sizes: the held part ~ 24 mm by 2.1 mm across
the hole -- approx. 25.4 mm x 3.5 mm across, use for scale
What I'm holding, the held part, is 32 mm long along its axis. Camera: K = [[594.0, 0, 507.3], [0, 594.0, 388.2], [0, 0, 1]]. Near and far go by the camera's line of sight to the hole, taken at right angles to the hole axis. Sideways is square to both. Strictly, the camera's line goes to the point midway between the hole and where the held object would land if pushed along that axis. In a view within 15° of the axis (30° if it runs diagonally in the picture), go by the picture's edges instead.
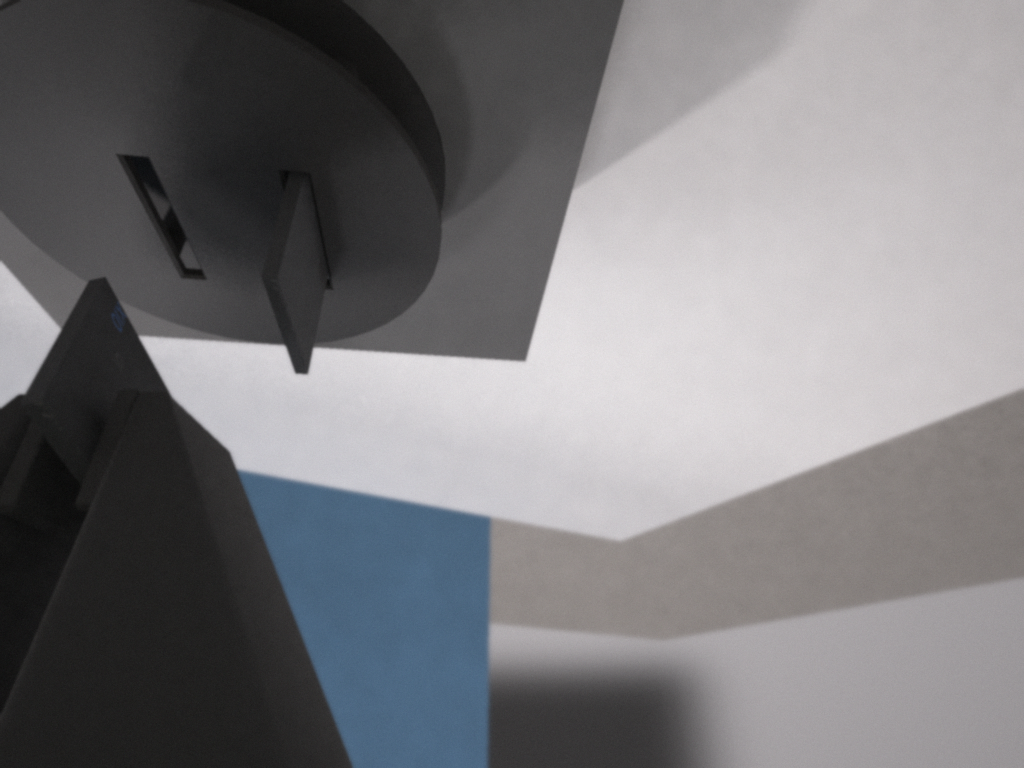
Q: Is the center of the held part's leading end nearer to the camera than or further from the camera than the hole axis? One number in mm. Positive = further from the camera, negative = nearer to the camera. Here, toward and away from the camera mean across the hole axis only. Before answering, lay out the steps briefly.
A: Leading end at (138, 349), hole at (167, 224)
Gap along the axis ≈ 19.8 mm
Pushed straight in, it lands at (174, 252)
Its miss has a component of 23.3 px further from the camera
Scale that way ≈ 3.74 px/mm
Offset = 23.3 / 3.74 = 6.2 mm
So: 6.2
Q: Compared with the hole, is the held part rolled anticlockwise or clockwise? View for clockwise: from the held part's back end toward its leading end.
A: anticlockwise
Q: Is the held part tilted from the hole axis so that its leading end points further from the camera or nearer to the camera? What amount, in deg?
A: 32 degrees further
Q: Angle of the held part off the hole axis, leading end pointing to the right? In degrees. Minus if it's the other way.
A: -1
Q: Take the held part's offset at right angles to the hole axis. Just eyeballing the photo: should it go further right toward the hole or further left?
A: It should go further left.
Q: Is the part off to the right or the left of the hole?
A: It's off to the right.
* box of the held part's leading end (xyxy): [89, 276, 179, 412]
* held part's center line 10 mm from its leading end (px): (127, 383)
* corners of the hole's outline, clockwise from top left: (121, 157), (147, 159), (203, 278), (183, 276)
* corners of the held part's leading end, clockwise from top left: (89, 279), (105, 276), (179, 409), (166, 412)
